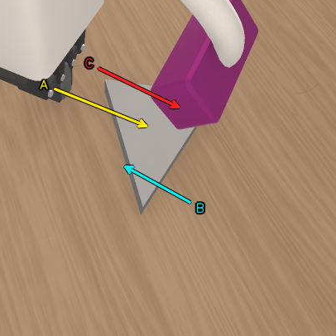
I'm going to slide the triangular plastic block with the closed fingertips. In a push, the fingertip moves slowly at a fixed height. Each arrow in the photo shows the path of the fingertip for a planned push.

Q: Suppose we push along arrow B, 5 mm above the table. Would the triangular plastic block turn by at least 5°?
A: Yes.
